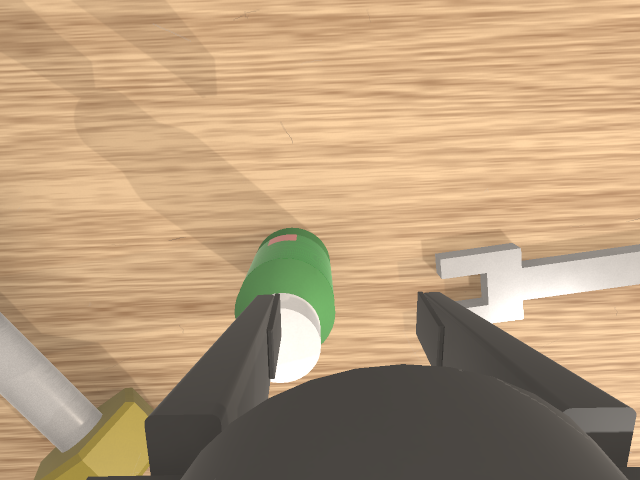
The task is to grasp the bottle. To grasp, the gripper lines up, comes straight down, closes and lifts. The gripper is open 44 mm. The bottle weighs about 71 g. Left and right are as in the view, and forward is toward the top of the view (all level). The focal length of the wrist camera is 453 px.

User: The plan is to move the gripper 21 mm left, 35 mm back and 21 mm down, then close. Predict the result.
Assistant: It slips out as the fingers close.

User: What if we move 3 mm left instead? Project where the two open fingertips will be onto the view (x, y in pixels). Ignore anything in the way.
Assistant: (271, 314) and (406, 312)

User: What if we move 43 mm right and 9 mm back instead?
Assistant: (412, 339) and (545, 337)

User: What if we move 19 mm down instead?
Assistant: (284, 293) and (405, 291)

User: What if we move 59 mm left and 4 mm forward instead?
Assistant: (95, 303) and (232, 301)

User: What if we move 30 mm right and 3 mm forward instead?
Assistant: (374, 305) and (510, 303)

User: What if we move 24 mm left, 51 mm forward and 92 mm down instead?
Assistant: (244, 141) and (333, 140)

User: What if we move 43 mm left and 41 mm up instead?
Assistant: (85, 388) and (273, 385)

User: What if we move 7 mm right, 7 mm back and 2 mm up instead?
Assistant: (302, 336) and (437, 334)
